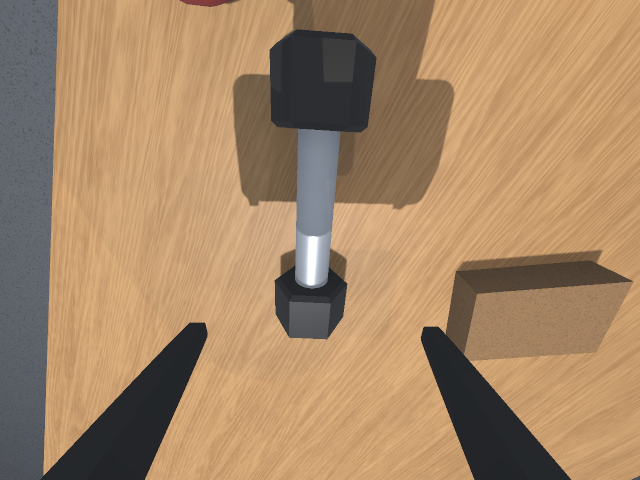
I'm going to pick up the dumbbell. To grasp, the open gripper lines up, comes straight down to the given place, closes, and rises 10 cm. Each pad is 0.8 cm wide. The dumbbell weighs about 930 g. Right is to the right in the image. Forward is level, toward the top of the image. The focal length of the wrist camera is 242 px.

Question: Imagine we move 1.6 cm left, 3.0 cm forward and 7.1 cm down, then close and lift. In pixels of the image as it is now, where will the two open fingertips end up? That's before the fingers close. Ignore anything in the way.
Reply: (219, 212) and (364, 215)

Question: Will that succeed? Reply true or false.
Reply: true
